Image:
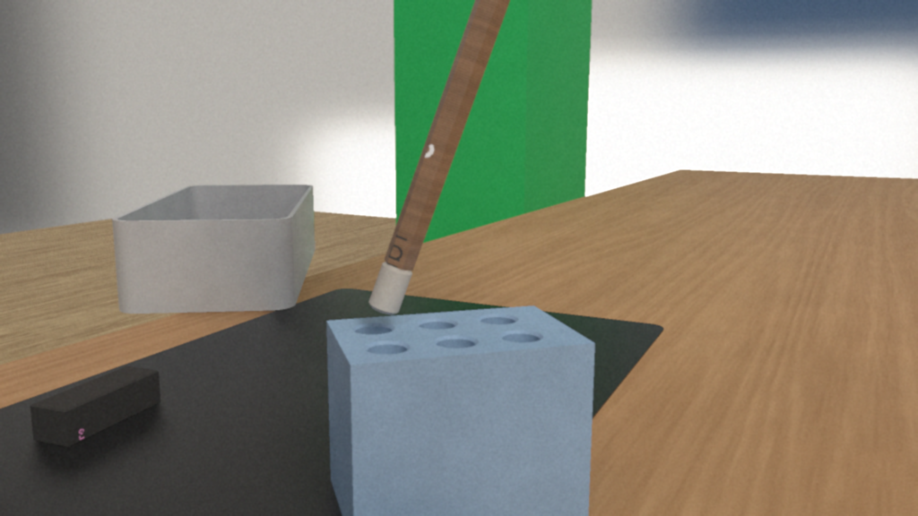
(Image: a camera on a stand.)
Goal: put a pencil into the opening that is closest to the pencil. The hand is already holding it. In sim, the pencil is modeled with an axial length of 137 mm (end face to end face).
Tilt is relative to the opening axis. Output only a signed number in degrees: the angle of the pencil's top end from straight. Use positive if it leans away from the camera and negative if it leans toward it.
-2

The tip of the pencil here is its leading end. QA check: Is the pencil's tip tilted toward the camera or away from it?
The tip is tilted 2° away from the camera.

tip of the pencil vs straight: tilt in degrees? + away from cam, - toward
+2°

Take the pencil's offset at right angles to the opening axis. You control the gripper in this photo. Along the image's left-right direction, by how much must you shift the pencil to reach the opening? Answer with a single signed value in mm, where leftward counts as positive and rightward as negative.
+2.6 mm

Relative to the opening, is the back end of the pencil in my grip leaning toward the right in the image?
Yes

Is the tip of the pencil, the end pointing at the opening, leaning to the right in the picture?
No

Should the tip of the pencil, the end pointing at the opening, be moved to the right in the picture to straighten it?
Yes
